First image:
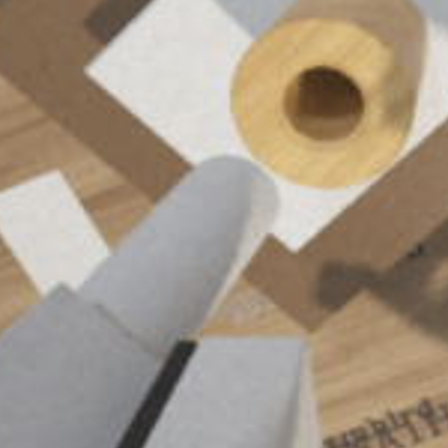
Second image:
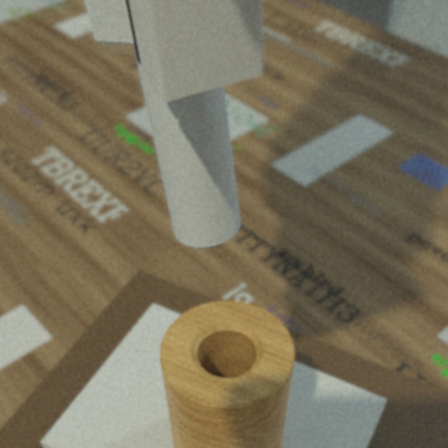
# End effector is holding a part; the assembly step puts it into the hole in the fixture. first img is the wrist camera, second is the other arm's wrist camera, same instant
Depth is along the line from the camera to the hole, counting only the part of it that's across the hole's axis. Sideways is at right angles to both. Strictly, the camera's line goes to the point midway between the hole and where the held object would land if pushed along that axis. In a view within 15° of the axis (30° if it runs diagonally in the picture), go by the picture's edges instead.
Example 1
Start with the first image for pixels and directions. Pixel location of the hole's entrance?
(322, 107)
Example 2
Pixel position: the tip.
(238, 192)
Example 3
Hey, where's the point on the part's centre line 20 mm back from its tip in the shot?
(156, 291)
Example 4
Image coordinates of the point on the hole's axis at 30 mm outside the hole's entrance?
(275, 193)
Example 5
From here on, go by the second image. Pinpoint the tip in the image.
(208, 232)
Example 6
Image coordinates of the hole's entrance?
(226, 349)
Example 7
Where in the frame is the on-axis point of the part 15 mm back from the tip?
(194, 150)
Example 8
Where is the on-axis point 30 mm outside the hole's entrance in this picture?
(226, 235)
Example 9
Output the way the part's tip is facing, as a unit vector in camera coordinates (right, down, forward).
[0.14, 0.67, 0.73]
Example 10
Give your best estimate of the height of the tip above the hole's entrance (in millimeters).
26.6
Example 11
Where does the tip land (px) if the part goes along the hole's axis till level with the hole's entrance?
(212, 331)
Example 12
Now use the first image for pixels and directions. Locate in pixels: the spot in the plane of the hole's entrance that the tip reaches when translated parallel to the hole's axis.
(286, 116)
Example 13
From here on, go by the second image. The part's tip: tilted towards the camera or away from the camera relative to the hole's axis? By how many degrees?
6° towards
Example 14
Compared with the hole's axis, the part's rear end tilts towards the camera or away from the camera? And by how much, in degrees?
6° away
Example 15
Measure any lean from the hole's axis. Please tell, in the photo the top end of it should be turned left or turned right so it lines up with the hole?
right
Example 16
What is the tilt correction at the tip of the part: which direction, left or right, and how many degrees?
Left, 6°
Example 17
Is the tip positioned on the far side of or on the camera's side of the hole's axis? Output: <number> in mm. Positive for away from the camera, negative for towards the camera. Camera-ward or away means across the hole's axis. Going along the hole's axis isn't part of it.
4.7
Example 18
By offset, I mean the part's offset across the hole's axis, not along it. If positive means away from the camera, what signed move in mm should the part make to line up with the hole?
-4.7 mm
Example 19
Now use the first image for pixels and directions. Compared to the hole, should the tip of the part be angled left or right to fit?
Left.
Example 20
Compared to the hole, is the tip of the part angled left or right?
Right.
